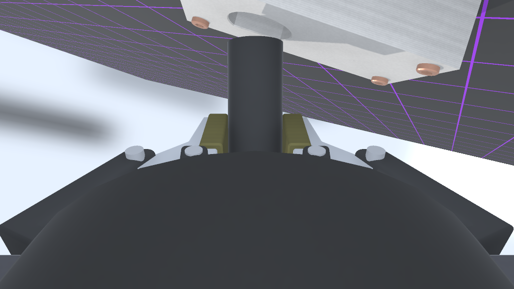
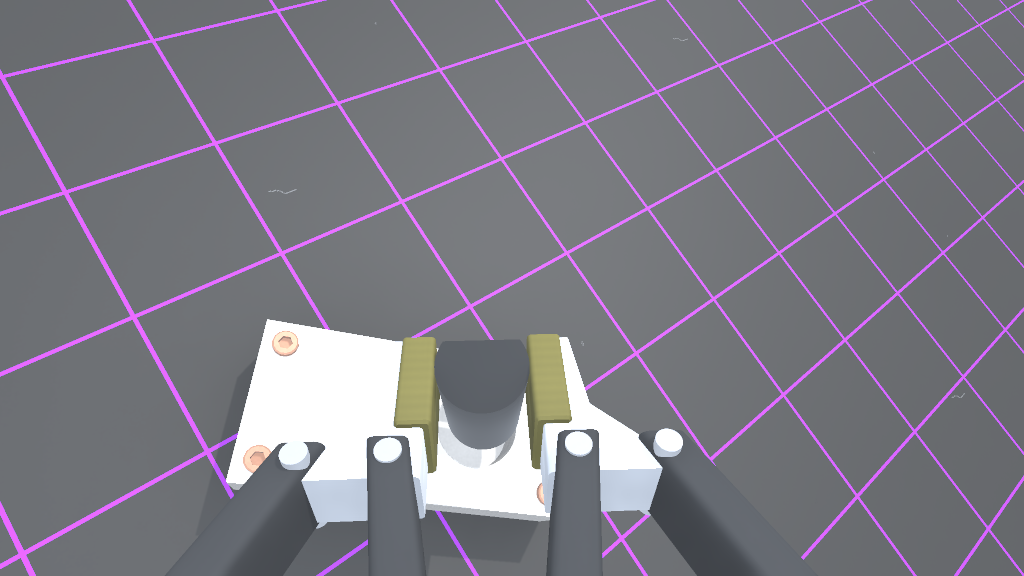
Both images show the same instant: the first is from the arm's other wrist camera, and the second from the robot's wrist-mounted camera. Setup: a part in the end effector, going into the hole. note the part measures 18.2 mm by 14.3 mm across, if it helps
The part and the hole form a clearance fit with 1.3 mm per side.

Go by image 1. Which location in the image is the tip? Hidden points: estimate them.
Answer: (255, 43)
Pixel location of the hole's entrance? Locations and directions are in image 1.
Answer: (259, 27)
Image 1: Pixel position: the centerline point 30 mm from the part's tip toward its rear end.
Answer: (255, 135)
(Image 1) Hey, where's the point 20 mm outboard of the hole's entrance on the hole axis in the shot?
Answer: (242, 88)
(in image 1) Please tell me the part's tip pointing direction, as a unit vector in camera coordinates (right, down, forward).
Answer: [0.00, -1.00, -0.09]
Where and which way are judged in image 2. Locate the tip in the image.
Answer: (483, 412)
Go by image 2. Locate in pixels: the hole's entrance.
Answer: (478, 425)
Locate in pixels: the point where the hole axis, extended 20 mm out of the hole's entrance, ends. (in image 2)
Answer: (501, 409)
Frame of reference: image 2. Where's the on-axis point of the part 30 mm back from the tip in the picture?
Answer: (482, 380)
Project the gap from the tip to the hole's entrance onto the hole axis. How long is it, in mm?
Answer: 4 mm
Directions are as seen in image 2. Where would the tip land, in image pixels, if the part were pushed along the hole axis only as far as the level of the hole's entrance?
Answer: (478, 415)
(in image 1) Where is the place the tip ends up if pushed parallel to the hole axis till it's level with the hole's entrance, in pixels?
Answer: (258, 29)
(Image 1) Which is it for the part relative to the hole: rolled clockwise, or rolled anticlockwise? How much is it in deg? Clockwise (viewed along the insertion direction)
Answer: anticlockwise, 6.6°
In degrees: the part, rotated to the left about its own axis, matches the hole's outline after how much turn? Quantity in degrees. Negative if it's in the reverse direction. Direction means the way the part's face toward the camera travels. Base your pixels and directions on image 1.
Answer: -6.6
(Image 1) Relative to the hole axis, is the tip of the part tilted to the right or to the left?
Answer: left
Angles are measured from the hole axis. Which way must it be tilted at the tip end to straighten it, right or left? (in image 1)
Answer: right
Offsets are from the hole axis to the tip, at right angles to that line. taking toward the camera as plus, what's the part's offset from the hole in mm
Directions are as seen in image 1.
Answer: -2 mm
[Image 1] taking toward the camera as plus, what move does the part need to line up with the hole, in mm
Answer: +2 mm
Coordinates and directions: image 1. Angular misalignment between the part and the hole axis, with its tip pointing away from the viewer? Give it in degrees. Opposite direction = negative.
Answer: -0.6
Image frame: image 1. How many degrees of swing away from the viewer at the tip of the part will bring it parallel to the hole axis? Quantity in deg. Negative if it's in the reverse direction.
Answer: 0.6
